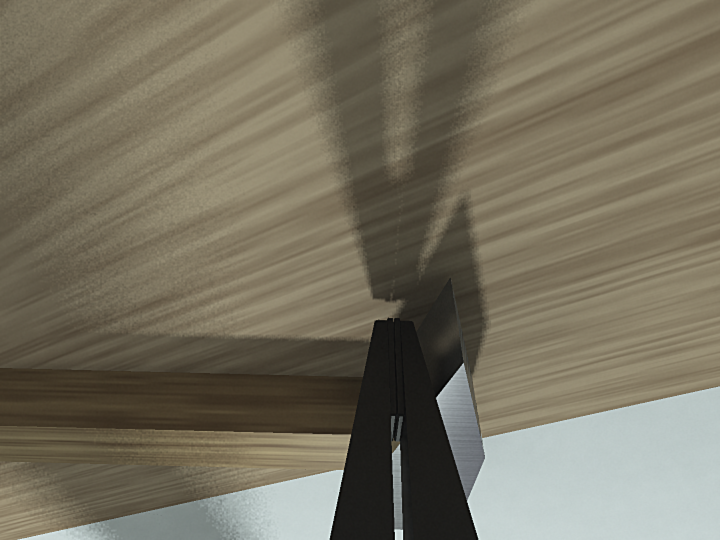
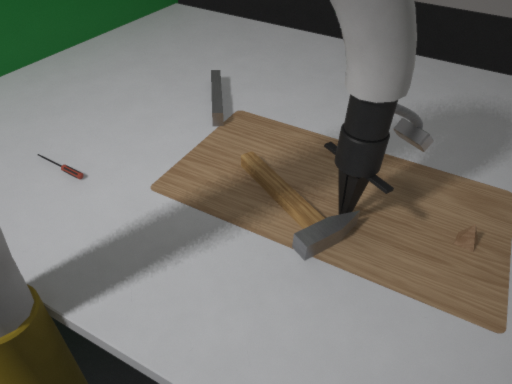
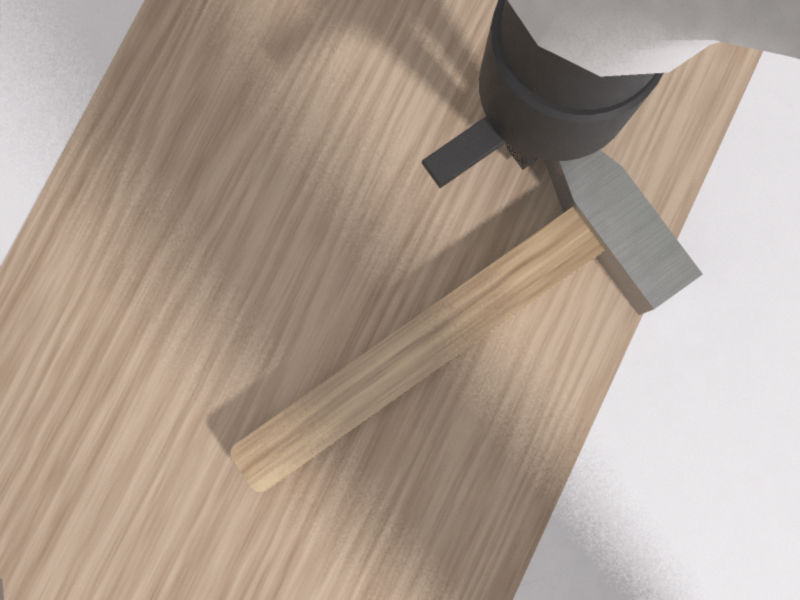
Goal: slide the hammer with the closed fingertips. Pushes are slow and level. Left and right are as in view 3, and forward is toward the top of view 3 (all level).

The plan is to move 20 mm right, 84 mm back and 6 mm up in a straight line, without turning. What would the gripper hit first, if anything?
The hammer
